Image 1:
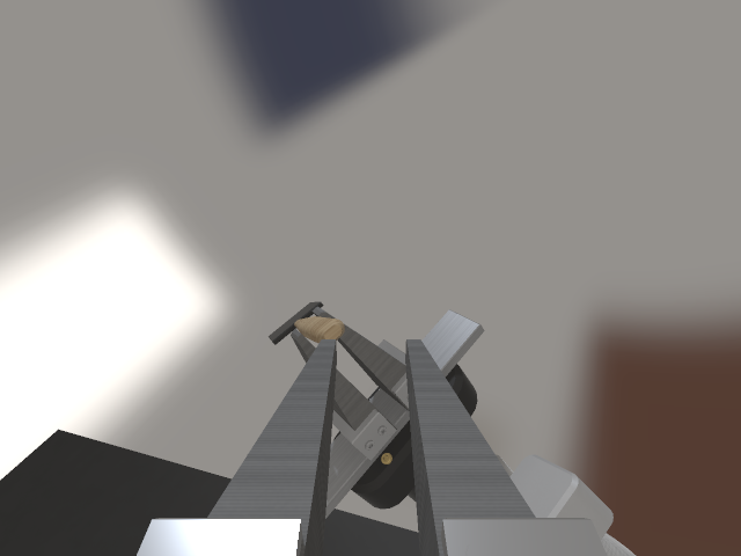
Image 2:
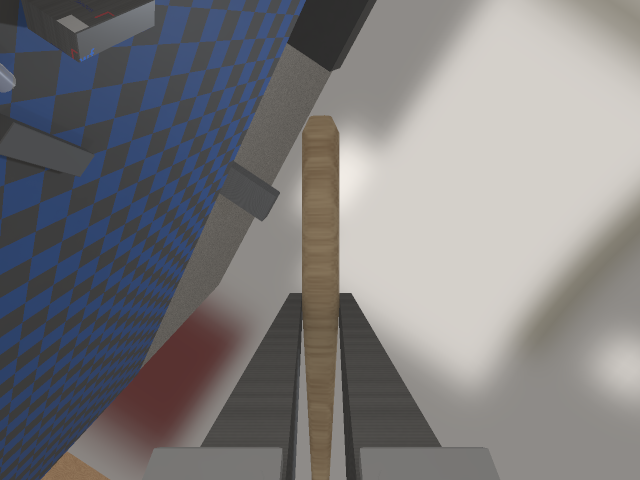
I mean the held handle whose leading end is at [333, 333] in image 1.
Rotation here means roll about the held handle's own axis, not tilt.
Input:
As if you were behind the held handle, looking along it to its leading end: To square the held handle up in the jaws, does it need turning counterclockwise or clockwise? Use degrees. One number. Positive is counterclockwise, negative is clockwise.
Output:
-7
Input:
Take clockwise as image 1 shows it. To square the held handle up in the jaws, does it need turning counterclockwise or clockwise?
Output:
counterclockwise
